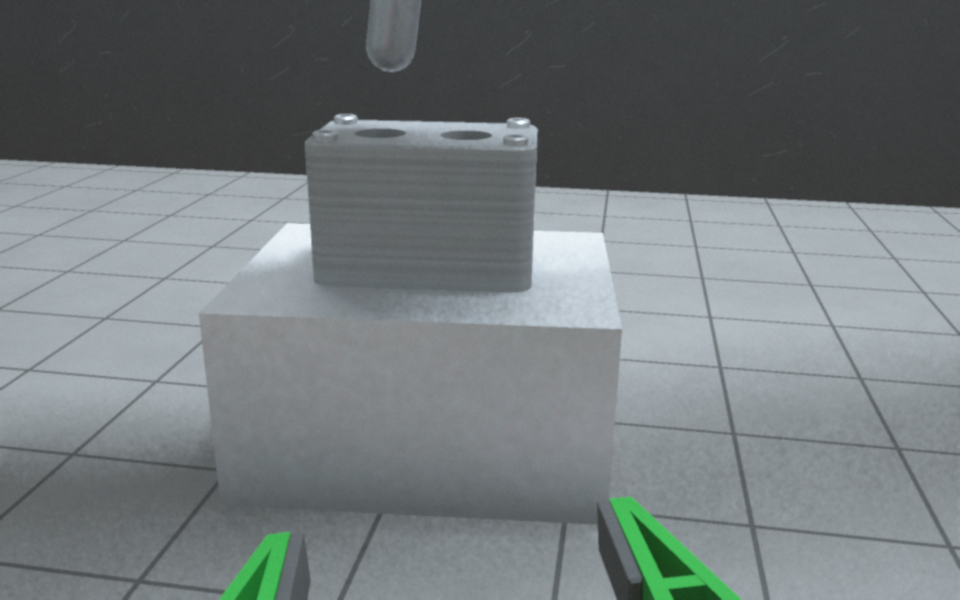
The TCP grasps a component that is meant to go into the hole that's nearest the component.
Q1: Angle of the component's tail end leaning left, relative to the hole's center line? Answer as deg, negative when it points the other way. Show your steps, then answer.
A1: Lower end at (388, 70)
10 mm back along its center line: (392, 32)
If it were straight, that would be at (387, 32)
The difference has a component of 5.3 px right
At about 3.76 px/mm, that's 5.3 / 3.76 = 1.4 mm
Its tail end leans asin(1.4 / 10) = 8° that way, so its lower end points left
Answer: -8

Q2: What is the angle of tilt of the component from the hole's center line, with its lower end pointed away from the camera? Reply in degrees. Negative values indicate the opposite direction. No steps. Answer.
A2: -2

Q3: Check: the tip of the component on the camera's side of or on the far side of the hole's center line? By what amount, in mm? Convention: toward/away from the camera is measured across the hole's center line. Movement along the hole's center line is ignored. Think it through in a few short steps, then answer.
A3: Lower end at (388, 70), hole at (380, 133)
Gap along the axis ≈ 16.7 mm
Pushed straight in, it lands at (389, 132)
Its miss has a component of 0.4 px away from the camera
Scale that way ≈ 0.67 px/mm
Offset = 0.4 / 0.67 = 0.6 mm
Answer: 0.6 mm to the far side

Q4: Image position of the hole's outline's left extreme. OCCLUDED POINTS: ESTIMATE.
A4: (354, 133)

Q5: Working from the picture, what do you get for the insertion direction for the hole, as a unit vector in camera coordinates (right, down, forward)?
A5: [-0.01, 0.93, 0.36]

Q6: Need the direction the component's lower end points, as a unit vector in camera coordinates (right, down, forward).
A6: [-0.15, 0.94, 0.32]

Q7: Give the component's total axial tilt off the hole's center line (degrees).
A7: 8
